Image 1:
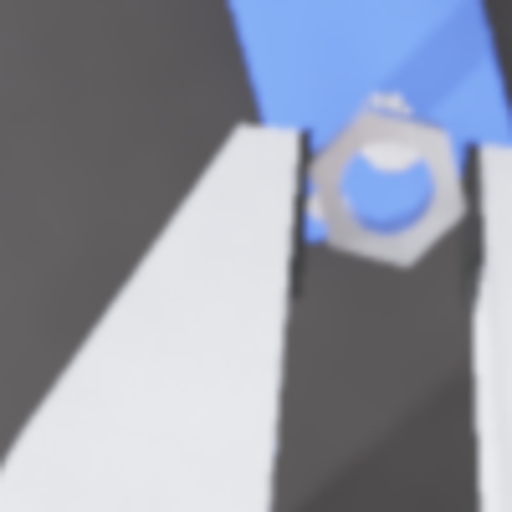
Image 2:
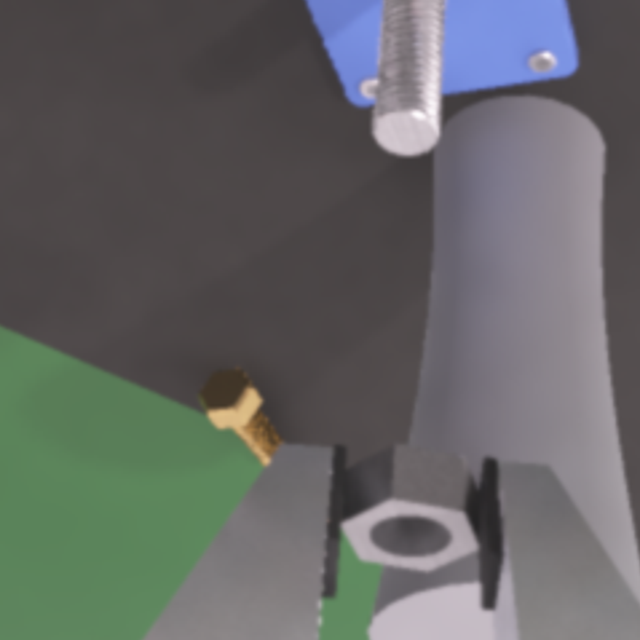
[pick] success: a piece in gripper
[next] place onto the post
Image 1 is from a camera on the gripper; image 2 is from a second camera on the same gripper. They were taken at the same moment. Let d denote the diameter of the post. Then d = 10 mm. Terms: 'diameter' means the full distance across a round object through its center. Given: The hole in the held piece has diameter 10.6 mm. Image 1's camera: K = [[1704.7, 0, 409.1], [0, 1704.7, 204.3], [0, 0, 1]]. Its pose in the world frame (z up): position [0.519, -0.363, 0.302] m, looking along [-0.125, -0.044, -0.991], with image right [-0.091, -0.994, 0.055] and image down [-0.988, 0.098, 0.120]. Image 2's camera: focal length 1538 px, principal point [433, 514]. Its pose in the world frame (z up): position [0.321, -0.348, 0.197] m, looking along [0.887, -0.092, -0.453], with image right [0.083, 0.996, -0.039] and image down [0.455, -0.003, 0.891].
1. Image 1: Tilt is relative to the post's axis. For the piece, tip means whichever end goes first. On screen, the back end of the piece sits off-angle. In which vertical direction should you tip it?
Up

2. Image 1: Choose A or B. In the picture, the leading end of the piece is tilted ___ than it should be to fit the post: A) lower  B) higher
B

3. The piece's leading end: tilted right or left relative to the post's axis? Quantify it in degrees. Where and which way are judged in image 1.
0°

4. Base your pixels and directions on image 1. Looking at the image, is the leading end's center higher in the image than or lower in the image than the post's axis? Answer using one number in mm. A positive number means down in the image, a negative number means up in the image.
-0.5

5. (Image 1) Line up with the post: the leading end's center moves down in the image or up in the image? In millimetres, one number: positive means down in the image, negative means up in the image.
+0.5
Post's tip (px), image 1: [393, 140]
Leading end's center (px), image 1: [385, 176]
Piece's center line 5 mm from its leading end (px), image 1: [386, 183]
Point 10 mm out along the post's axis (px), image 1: [396, 145]
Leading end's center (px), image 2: [413, 480]
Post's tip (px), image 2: [406, 134]
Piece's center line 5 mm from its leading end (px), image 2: [411, 513]
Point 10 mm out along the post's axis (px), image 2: [402, 188]
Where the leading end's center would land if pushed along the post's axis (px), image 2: [430, 137]
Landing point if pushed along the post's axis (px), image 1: [369, 136]
